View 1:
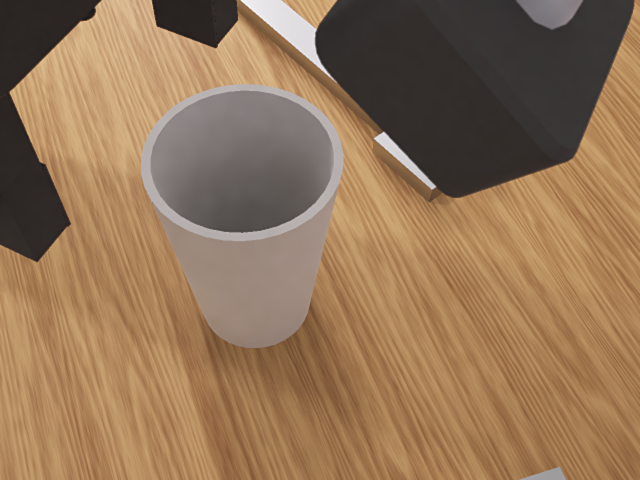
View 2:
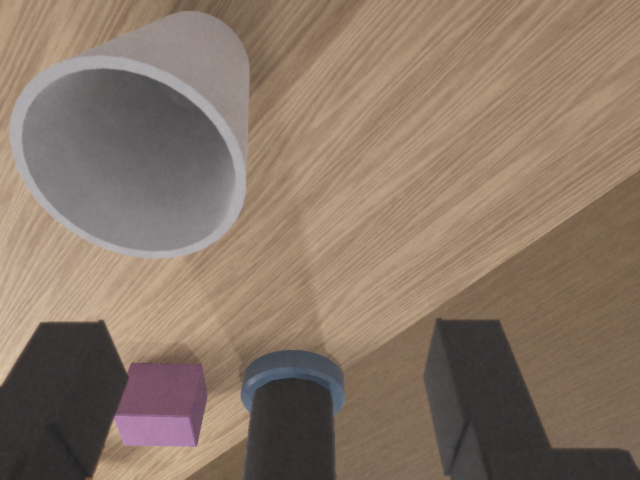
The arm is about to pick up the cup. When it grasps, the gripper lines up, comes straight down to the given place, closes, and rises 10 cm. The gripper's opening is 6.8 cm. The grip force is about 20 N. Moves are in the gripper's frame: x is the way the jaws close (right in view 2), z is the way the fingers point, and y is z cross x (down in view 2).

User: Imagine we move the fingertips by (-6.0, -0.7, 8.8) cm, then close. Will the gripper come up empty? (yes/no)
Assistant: yes
